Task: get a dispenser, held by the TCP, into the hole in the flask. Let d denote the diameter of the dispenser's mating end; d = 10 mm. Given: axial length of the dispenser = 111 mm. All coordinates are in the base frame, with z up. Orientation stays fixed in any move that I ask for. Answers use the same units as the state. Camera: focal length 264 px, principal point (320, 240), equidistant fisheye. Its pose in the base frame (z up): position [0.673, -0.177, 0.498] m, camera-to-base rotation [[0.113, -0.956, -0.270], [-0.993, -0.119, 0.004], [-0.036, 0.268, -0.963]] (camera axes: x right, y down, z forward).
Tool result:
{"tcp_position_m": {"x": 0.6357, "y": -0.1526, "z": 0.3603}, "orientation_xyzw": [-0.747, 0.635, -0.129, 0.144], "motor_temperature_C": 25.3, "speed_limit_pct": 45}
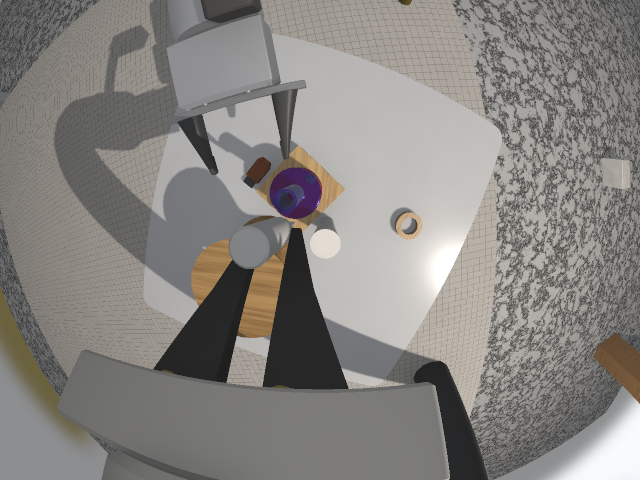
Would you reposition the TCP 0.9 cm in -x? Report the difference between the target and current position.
{"x": -0.0090, "y": 0.0000, "z": 0.0000}
